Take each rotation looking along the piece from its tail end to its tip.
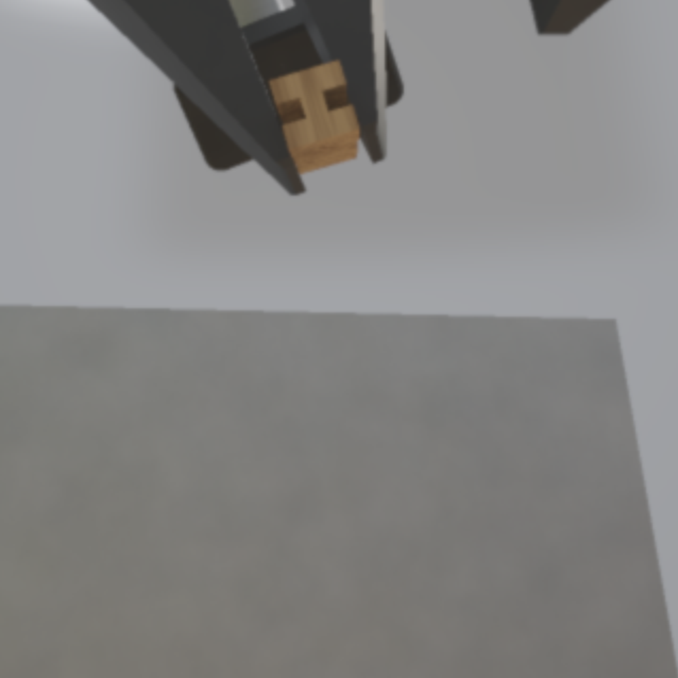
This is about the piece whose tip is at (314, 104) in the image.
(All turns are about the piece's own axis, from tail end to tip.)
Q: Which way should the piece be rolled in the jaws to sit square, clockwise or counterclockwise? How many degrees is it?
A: 6 deg clockwise
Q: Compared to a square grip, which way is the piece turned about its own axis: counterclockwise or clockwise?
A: counterclockwise
